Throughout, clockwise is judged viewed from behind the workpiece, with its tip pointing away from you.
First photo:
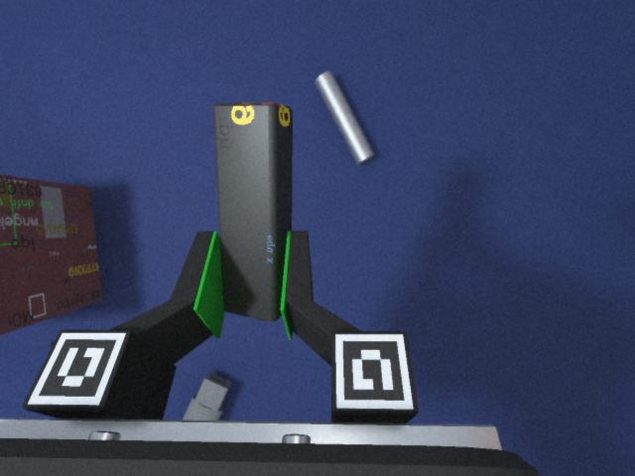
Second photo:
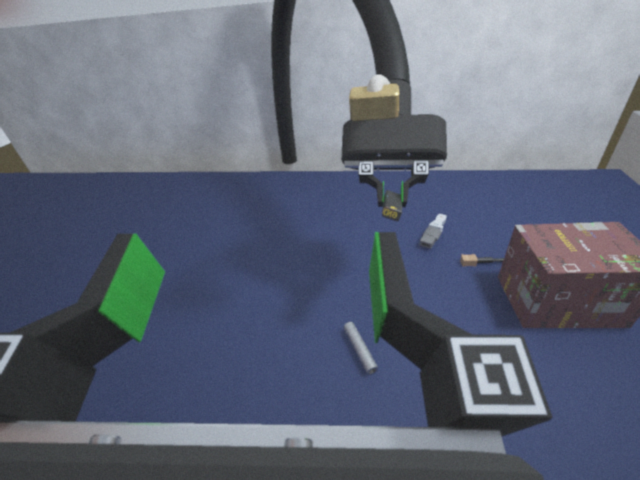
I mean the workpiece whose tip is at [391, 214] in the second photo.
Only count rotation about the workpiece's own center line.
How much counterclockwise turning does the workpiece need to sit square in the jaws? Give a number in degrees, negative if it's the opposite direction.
-18
